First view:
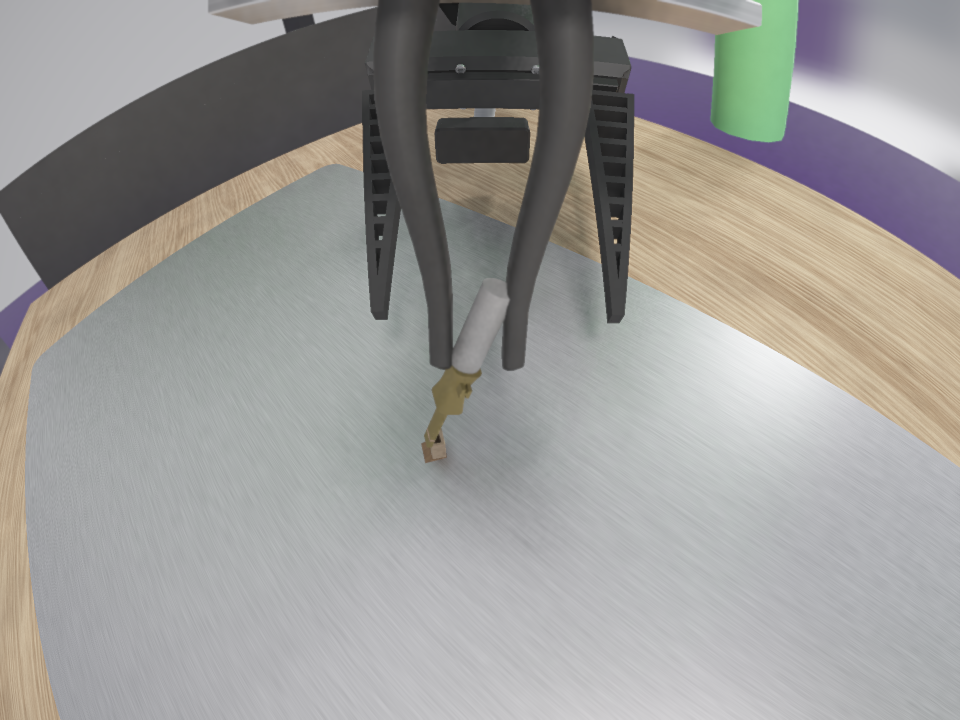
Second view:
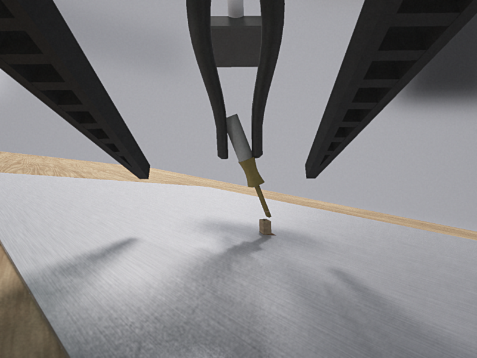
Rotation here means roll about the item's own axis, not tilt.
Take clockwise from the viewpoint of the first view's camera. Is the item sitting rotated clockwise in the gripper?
no
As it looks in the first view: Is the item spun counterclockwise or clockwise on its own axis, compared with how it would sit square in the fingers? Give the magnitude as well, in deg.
17 degrees counterclockwise
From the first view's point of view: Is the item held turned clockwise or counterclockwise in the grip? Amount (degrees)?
17 degrees counterclockwise
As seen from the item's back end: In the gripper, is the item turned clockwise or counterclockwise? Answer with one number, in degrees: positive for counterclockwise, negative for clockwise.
+17
